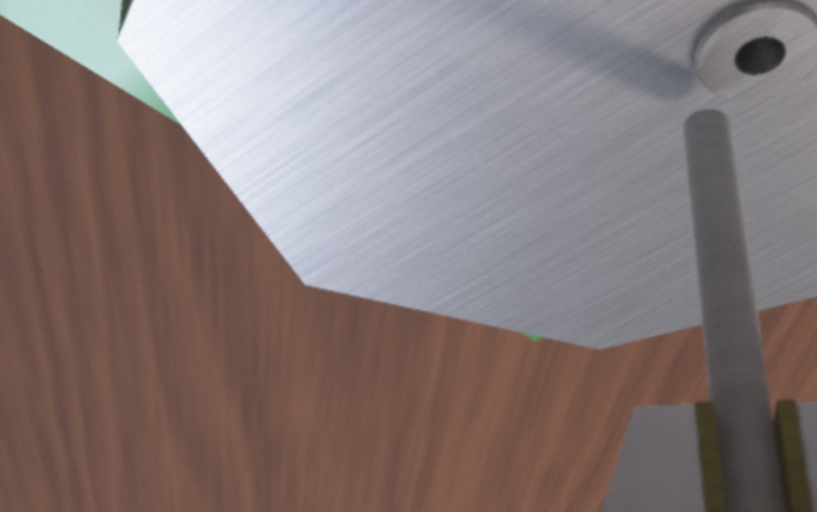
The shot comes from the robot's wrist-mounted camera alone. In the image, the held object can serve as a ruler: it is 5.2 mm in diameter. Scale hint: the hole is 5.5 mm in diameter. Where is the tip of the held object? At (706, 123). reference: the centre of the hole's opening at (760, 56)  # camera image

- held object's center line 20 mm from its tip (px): (722, 255)
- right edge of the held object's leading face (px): (723, 119)
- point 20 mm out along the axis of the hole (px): (803, 204)
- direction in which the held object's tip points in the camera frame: [-0.03, -0.73, 0.68]
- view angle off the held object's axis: 39 degrees
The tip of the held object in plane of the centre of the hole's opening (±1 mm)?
no
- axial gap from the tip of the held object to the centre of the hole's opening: 3 mm
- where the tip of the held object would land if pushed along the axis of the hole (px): (700, 101)
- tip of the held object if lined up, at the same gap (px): (766, 78)
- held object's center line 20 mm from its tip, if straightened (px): (743, 275)
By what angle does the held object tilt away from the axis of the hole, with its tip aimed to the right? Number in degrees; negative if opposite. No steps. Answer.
4
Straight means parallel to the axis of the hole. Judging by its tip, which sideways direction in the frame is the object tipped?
Right
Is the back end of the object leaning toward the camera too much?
Yes
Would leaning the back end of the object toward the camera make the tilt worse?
Yes
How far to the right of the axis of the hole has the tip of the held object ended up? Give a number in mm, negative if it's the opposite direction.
-7
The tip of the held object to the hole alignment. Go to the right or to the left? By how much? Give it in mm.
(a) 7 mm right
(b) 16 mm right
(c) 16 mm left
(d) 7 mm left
a
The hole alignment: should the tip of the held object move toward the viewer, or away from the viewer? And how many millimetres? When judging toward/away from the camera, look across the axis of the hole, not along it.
4 mm toward
